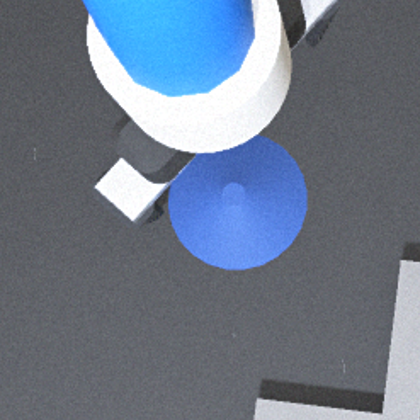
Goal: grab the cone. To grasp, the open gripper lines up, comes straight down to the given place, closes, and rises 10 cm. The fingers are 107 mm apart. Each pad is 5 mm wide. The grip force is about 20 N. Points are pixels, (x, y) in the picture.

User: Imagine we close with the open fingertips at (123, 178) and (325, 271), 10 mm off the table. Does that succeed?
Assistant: No
